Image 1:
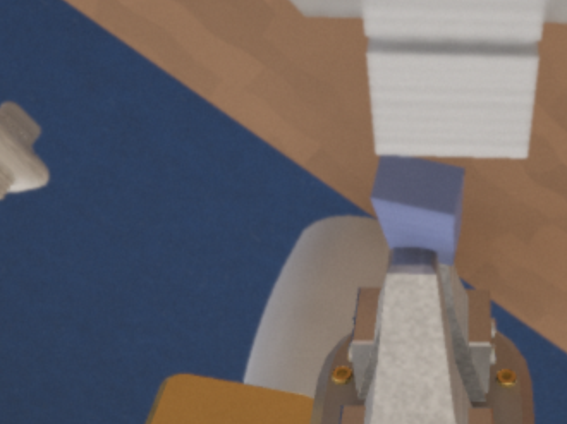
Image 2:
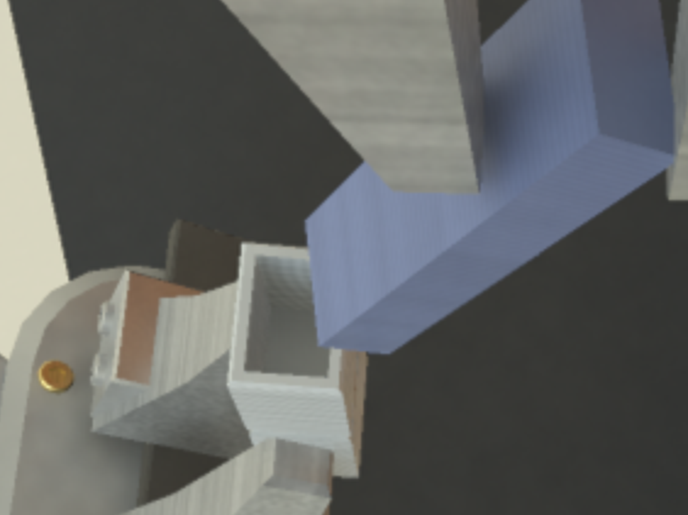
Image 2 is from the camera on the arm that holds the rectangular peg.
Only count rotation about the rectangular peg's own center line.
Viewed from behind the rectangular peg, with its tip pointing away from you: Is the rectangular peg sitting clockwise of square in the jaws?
No

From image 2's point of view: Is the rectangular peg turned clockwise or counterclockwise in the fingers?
Counterclockwise

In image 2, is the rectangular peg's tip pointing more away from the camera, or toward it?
Away
